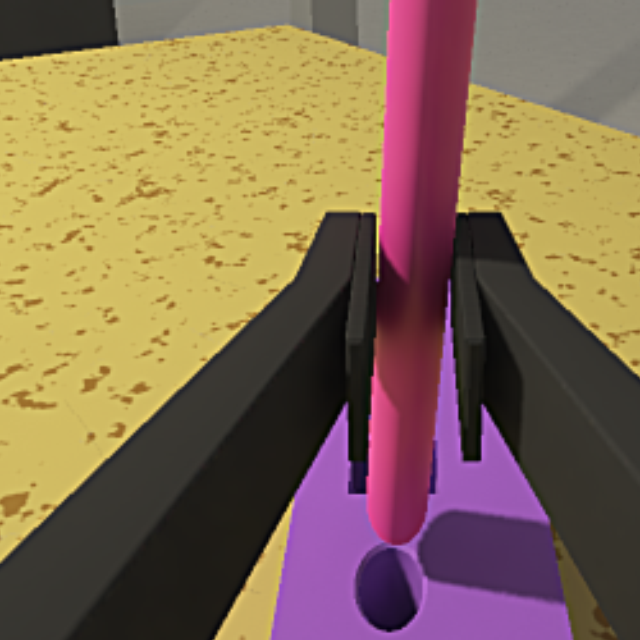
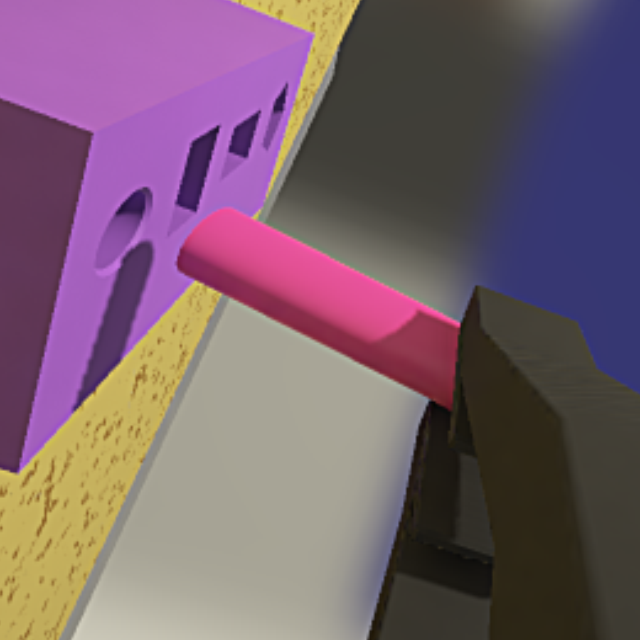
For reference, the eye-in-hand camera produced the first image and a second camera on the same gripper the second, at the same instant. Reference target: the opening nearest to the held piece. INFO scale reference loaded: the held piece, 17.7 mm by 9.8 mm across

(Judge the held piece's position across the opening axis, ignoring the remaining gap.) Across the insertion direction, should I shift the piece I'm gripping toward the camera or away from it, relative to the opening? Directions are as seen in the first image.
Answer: I should shift it toward the camera.

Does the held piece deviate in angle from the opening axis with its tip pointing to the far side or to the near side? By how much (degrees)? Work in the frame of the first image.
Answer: Far side, 11°

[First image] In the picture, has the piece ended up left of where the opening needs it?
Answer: No

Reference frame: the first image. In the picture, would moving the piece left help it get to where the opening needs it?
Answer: Yes

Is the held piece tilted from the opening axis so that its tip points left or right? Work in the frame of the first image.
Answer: Left

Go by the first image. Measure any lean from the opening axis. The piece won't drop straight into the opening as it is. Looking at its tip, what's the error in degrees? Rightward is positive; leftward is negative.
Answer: -3°
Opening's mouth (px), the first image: [390, 584]
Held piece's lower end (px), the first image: [397, 499]
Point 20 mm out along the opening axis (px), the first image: [389, 478]
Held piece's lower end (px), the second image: [209, 240]
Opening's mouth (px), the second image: [125, 231]
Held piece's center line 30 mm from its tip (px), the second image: [398, 336]
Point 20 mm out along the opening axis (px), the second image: [274, 284]
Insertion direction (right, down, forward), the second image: [-0.93, -0.34, -0.14]
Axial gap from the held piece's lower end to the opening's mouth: 8.6 mm
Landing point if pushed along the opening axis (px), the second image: [148, 218]
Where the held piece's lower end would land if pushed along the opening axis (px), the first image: [397, 542]

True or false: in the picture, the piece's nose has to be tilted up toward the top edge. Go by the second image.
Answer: False

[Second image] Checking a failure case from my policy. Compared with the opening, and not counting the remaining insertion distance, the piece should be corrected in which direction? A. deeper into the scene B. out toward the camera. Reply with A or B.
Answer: B

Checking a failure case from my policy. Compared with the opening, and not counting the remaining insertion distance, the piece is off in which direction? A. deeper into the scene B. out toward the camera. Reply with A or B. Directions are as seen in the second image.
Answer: A

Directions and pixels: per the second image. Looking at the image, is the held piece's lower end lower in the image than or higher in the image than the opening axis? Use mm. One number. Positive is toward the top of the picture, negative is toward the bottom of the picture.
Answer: 2.6
